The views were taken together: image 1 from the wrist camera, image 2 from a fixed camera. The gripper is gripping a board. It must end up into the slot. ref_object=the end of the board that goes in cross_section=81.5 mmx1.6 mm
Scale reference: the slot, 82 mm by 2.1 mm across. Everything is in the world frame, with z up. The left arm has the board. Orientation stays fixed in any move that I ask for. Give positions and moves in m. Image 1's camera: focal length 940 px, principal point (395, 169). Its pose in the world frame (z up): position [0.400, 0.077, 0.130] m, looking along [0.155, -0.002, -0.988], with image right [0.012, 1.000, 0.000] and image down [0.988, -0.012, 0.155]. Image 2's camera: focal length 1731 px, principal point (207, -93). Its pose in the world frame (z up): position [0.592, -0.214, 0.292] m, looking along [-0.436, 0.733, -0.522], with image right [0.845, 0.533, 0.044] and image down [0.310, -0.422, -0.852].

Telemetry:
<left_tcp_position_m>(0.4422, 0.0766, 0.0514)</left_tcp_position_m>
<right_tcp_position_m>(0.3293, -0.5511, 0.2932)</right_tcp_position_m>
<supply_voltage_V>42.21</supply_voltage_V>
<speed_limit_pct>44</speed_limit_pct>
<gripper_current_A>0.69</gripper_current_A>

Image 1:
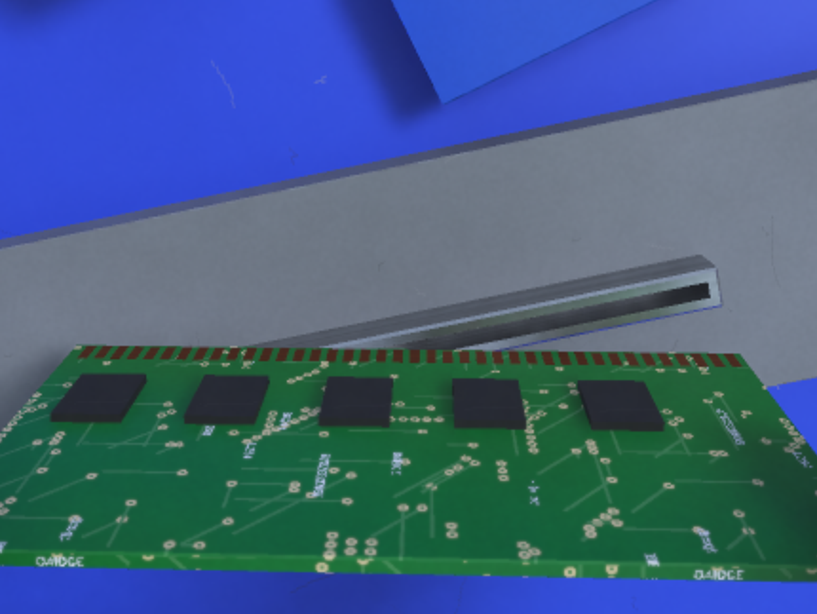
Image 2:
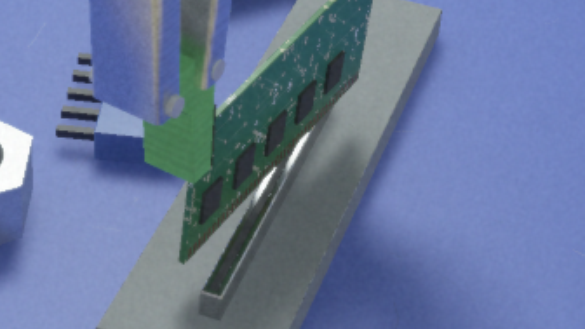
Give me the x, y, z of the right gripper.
(0.3293, -0.5511, 0.2932)

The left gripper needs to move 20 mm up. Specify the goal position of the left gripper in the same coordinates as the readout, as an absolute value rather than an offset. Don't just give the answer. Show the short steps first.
Now at (0.4422, 0.0766, 0.0514)
Move by (0.0000, 0.0000, 0.0200)
x: 0.4422 + 0.0000 = 0.4422
y: 0.0766 + 0.0000 = 0.0766
z: 0.0514 + 0.0200 = 0.0714
So: (0.4422, 0.0766, 0.0714)

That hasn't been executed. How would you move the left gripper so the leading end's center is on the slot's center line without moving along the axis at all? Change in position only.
(0.0011, -0.0019, 0.0000)

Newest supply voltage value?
42.21 V
